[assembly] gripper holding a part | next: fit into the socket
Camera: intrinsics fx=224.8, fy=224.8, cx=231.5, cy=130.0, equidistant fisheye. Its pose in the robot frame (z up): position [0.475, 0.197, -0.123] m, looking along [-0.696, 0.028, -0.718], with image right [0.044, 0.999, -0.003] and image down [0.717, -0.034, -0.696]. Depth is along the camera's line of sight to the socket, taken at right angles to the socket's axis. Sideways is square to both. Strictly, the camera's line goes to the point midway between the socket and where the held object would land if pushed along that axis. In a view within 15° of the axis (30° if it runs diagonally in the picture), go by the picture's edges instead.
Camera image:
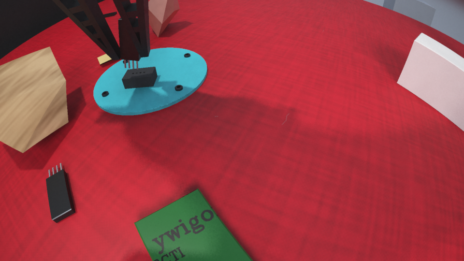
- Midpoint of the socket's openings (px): [138, 72]
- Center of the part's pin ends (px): [131, 68]
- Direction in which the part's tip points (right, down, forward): [-0.20, 0.67, 0.71]
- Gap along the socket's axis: 7.8 mm
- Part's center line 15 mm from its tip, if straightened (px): [125, 45]
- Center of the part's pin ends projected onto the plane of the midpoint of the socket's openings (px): [134, 79]

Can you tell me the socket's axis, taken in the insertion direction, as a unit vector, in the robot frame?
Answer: [0.00, 0.00, -1.00]

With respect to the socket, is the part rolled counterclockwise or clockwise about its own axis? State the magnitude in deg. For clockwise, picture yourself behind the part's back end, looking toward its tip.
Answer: Can't tell exactly from this view: probably between 21.0 deg clockwise and 12.0 deg counterclockwise. A closer look or another angle would help.

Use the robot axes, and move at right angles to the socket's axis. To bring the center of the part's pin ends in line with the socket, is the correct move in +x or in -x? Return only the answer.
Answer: -x

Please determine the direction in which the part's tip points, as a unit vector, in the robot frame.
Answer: [-0.02, -0.20, -0.98]

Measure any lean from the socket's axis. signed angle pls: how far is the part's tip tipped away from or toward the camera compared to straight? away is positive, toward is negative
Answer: +6.2°

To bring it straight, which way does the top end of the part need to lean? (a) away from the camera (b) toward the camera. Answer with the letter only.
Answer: a

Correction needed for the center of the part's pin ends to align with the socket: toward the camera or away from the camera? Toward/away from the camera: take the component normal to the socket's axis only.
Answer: Away

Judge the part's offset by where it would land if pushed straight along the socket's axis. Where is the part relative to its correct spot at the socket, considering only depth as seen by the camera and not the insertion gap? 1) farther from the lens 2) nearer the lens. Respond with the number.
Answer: 2

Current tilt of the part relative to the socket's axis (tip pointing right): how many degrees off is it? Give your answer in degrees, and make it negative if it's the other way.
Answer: -10.0
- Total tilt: 11.7 deg
